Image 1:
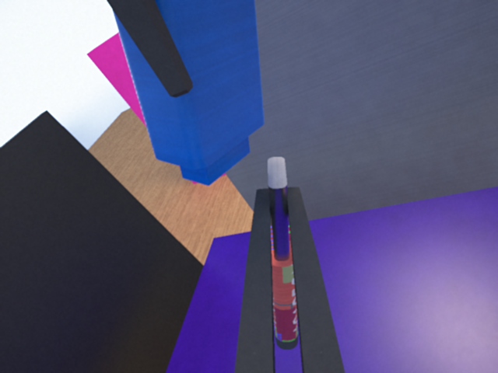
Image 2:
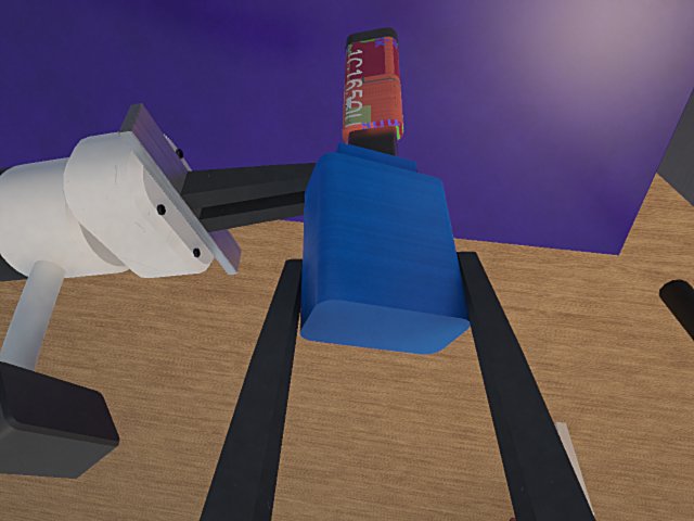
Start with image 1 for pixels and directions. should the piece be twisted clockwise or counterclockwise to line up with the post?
counterclockwise
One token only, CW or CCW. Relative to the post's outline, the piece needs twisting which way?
CCW
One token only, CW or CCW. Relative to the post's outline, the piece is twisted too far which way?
CW
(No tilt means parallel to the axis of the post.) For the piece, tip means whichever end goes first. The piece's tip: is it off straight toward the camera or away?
Toward, by 2.8°.
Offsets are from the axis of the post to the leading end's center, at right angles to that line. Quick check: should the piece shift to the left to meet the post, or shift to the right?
It should shift to the right.
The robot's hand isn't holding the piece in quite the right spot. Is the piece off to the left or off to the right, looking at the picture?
It's off to the left.
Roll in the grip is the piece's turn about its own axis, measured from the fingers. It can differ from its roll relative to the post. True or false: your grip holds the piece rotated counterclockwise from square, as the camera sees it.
False
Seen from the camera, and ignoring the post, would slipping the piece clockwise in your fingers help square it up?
No
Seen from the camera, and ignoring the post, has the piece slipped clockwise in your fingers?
Yes
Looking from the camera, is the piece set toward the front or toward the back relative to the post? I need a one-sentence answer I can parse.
It is set toward the back.
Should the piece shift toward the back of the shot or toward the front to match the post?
Toward the front
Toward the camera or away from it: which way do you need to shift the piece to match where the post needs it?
Toward
